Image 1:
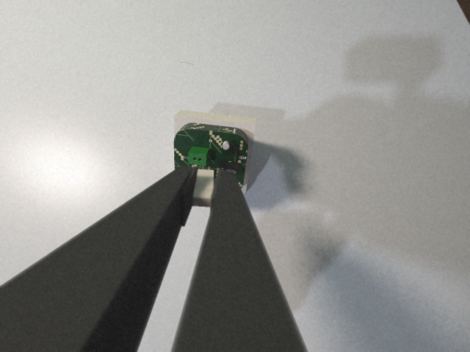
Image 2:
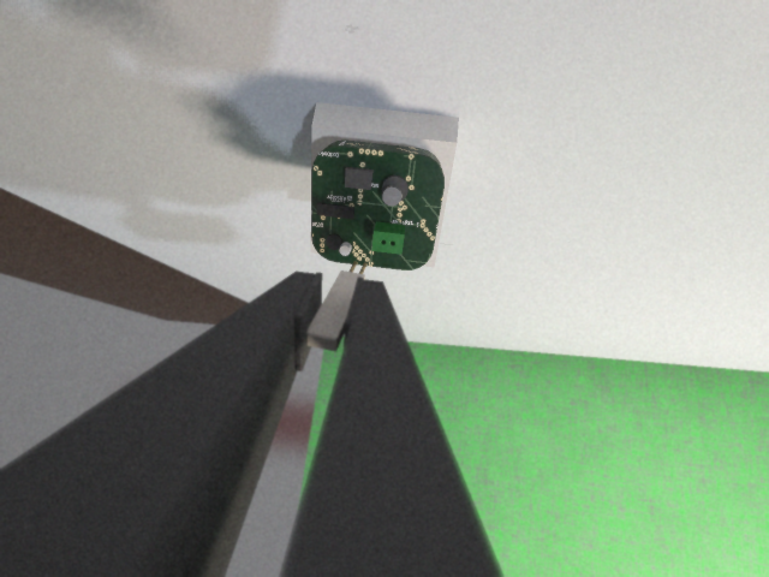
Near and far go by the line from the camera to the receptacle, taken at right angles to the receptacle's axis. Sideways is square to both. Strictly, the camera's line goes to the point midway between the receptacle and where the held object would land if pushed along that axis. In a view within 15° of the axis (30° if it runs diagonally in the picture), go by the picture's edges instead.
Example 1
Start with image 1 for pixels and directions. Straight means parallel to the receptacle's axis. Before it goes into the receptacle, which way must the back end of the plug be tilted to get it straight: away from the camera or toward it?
The back end must be tilted 8.5° away from the camera.
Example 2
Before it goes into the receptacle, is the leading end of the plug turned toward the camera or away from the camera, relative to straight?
away
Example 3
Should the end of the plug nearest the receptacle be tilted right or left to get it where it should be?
right
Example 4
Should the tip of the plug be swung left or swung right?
It should be swung right.
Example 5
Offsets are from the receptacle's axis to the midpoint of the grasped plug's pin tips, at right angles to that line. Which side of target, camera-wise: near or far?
Near.
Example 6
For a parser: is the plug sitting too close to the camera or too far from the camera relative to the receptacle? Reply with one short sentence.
It is too close to the camera.
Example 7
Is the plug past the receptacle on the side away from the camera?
No
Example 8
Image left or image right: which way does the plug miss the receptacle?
Image right
